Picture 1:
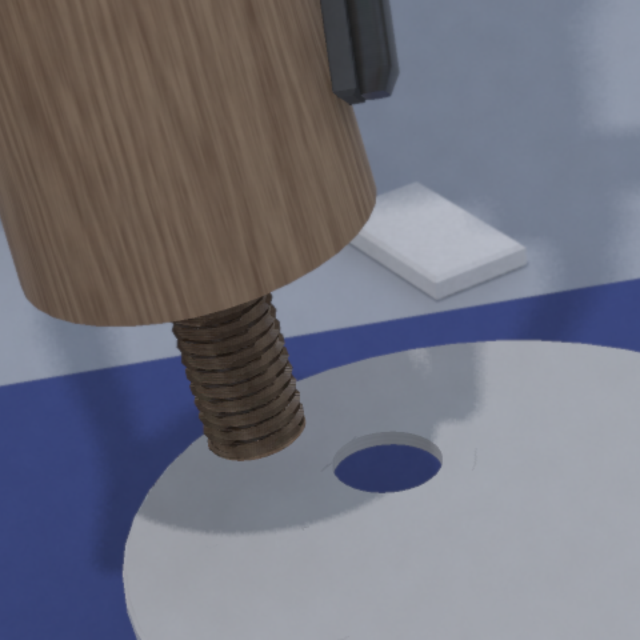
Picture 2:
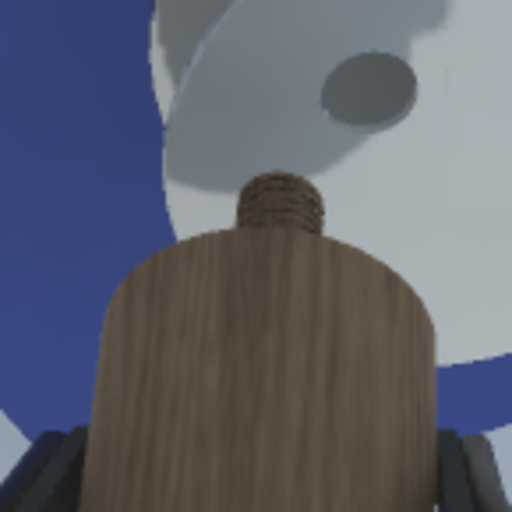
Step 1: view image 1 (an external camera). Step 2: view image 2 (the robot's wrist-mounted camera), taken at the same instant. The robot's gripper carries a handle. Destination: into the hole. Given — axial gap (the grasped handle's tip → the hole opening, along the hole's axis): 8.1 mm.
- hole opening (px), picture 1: [387, 461]
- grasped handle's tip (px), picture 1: [258, 434]
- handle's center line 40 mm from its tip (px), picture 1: [146, 57]
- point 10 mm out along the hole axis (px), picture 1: [381, 375]
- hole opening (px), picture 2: [369, 94]
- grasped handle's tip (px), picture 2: [280, 203]
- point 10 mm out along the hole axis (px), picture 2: [384, 152]
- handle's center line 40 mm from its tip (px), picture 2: [261, 491]
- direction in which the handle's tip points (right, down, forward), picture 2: [-0.01, -0.80, 0.60]
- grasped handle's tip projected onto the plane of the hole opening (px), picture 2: [272, 156]
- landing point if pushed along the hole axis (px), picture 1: [265, 504]
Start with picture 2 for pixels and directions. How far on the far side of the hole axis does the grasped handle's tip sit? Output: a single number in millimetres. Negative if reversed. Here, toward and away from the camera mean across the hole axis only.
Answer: 5.6
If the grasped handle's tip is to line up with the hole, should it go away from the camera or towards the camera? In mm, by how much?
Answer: towards, 5.6 mm
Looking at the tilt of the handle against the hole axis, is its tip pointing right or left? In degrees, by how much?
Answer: right, 9.4°
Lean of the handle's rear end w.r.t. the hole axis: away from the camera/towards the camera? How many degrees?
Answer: towards, 1.8°
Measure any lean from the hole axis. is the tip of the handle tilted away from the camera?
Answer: yes
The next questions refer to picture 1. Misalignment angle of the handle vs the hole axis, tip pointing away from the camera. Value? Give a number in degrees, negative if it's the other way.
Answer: -1.8
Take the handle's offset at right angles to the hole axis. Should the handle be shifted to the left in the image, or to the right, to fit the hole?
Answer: It should be shifted to the right.
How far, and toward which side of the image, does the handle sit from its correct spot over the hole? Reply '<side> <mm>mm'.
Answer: left 12.3mm
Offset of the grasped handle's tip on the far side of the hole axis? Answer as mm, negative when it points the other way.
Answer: -5.6
